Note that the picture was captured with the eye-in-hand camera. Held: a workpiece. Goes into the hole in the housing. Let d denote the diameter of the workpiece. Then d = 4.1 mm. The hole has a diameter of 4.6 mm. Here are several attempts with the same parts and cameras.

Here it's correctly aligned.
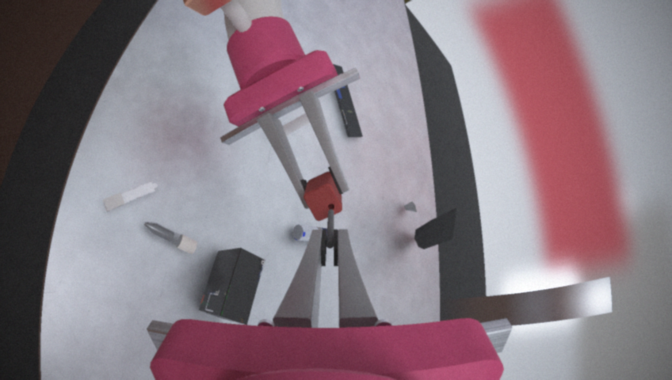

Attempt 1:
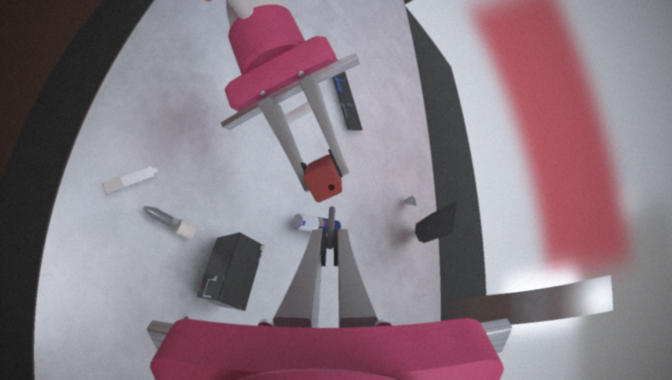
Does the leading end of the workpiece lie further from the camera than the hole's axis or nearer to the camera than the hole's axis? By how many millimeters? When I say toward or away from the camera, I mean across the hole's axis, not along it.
10 mm further

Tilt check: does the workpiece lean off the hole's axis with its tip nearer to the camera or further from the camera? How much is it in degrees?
4° nearer
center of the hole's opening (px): [331, 187]
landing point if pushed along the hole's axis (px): [332, 201]

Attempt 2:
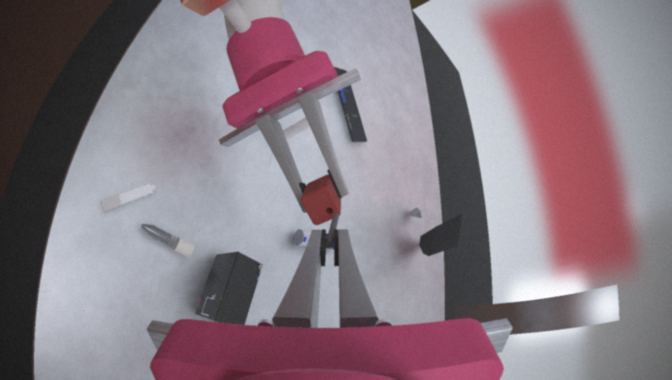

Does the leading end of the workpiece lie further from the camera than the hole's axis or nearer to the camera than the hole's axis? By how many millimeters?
2 mm further

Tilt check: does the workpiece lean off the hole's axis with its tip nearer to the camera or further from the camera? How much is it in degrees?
2° further
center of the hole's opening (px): [329, 210]
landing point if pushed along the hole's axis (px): [336, 214]

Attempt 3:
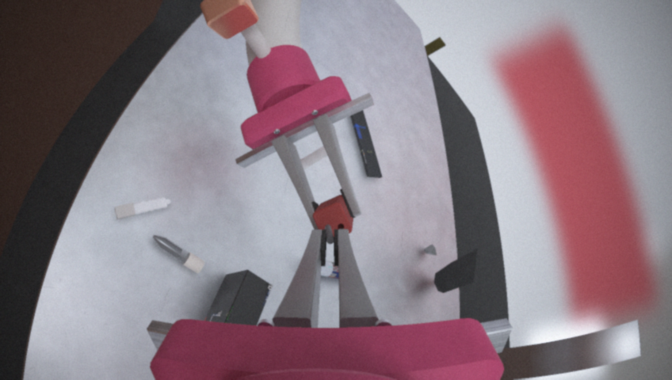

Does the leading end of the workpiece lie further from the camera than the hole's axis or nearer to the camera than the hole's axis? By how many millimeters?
3 mm further

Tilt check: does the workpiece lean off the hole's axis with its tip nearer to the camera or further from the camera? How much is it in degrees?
9° further
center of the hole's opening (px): [340, 227]
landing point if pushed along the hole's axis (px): [327, 227]

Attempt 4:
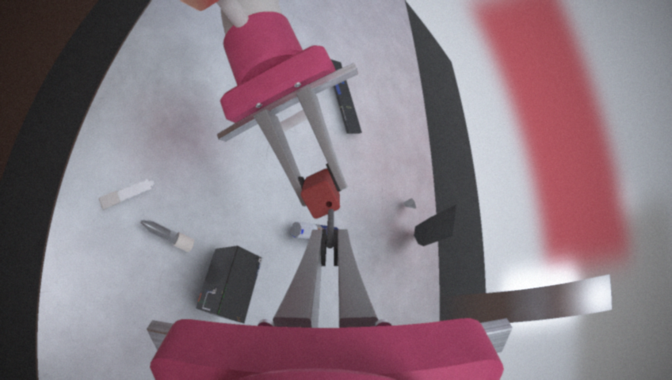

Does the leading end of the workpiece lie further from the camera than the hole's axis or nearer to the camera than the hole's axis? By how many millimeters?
2 mm further

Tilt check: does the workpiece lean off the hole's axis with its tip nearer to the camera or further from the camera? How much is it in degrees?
0°
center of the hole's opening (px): [328, 204]
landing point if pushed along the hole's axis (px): [331, 207]
